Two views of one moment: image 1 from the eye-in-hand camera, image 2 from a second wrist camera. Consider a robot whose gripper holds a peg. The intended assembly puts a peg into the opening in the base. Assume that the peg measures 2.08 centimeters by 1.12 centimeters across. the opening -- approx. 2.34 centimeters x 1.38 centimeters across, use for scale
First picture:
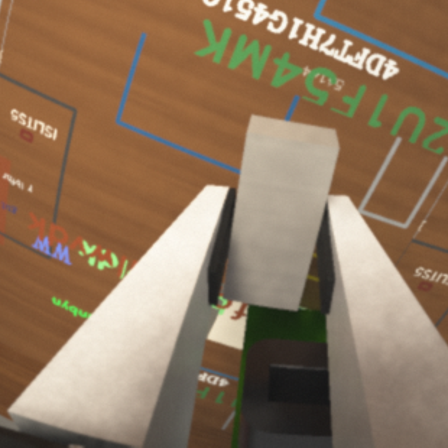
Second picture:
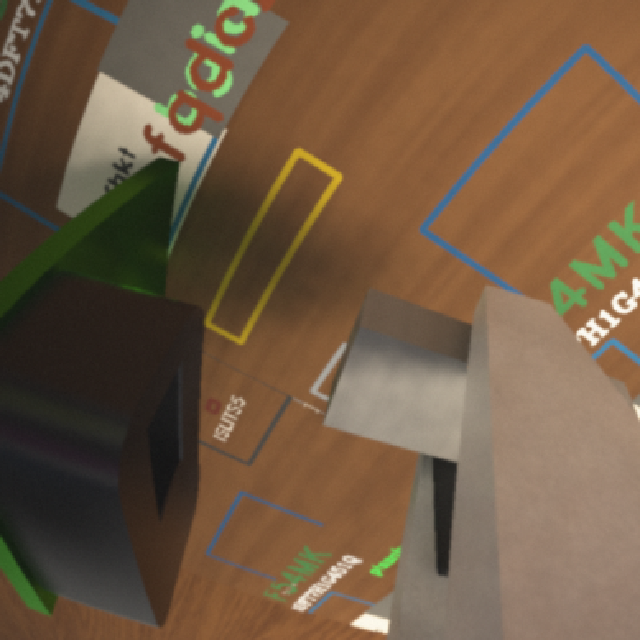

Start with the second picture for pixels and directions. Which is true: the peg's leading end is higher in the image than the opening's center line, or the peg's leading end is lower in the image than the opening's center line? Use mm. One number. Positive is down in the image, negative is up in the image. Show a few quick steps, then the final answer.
Tip at (344, 357), opening at (167, 447)
Gap along the axis ≈ 25.5 mm
Pushed straight in, it lands at (196, 316)
Its miss has a component of 134.5 px up in the image
Scale that way ≈ 6.33 px/mm
Offset = 134.5 / 6.33 = 21.2 mm
Answer: -21.2
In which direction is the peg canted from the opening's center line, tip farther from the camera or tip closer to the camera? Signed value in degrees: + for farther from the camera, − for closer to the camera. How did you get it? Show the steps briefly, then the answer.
Tip at (344, 357)
20 mm back along its center line: (457, 393)
If it were straight, that would be at (459, 388)
The difference has a component of 1.2 px farther from the camera
At about 1.72 px/mm, that's 1.2 / 1.72 = 0.7 mm
Its back end leans asin(0.7 / 20) = 2° that way, so its tip points closer to the camera
Answer: -2
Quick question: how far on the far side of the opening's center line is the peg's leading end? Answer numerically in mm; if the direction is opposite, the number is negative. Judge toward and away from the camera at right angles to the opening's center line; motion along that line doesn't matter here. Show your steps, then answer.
The second picture: tip at (344, 357), opening at (167, 447)
The first picture: tip at (261, 292), opening at (309, 385)
Let g be the gap along the axis, d the offset away from the second picture's camera, and s the offset downward in the second picture
s ≈ -21.3 mm
In the second picture it looks 23.3 mm out along the axis: 0.97 g + 0.25 d + 0.03 s = 23.3
In the first picture it looks -19.5 mm across the axis (right is positive): 0.54 d + 0.84 s = -19.5
Solving: g = 25.4 mm, d = -3.0 mm
Answer: -3.0
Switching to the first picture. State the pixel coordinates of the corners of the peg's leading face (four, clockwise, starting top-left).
(227, 273), (297, 284), (297, 310), (222, 299)
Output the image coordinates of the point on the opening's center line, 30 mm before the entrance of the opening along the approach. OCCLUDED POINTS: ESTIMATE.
(326, 318)
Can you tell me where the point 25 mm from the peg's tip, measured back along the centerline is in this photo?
(275, 221)
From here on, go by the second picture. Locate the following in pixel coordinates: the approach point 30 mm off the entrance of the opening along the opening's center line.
(339, 491)
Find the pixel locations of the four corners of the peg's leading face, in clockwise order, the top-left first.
(369, 287), (360, 326), (323, 424), (332, 381)
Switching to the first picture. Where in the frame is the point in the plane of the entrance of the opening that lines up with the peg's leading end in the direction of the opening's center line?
(254, 348)
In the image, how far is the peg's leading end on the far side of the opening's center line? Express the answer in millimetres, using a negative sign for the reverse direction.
11.0
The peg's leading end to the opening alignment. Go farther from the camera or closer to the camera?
closer
